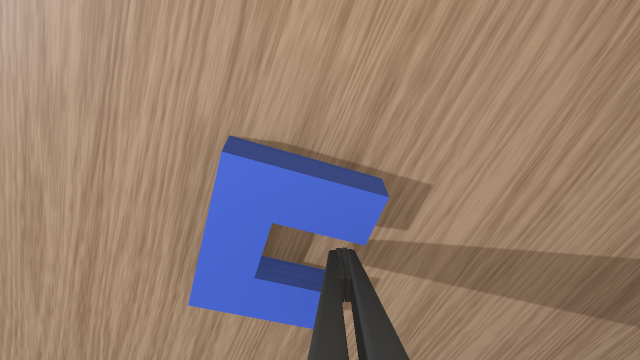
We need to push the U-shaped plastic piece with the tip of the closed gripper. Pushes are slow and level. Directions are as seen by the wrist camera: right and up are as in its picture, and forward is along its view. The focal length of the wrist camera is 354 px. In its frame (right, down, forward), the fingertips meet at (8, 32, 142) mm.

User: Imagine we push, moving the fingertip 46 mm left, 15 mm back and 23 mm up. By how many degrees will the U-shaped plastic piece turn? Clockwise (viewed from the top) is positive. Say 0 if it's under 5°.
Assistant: -20

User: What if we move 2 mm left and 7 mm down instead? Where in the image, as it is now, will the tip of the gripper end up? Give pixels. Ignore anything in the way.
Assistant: (335, 277)

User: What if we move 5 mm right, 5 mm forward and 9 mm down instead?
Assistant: (353, 277)

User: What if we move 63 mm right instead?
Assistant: (499, 259)

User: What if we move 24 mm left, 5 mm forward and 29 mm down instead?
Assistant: (282, 328)
